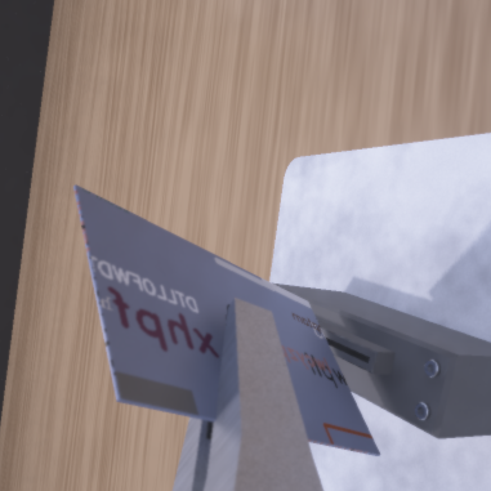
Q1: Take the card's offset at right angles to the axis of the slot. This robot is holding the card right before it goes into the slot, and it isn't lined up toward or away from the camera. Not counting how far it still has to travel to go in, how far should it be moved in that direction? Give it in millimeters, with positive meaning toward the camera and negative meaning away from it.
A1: -16.2 mm

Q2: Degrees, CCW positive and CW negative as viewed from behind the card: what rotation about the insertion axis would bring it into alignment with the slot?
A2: 36°

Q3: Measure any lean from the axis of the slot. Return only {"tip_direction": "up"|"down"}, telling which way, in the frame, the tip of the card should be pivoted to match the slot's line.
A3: {"tip_direction": "up"}

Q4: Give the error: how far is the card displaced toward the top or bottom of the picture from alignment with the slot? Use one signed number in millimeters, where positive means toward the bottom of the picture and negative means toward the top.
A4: +11.1 mm

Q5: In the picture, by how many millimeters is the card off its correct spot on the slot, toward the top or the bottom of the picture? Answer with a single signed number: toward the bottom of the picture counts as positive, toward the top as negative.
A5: +11.1 mm

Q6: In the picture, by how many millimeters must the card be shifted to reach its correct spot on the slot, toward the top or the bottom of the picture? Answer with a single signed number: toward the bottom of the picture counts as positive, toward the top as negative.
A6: -11.1 mm

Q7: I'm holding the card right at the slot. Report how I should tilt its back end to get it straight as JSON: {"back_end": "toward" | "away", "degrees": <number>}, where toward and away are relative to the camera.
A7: {"back_end": "away", "degrees": 16}

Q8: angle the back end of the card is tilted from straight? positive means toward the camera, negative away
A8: +16°
